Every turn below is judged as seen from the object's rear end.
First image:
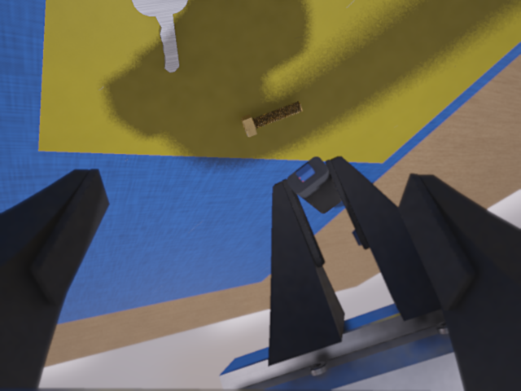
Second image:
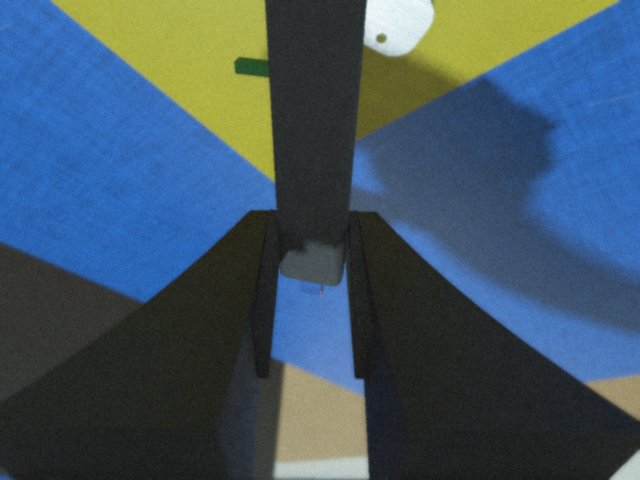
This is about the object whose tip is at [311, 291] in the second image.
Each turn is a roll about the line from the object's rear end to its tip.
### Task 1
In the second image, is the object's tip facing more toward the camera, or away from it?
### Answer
away
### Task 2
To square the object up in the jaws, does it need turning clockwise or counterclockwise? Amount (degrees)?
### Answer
counterclockwise, 14.2°
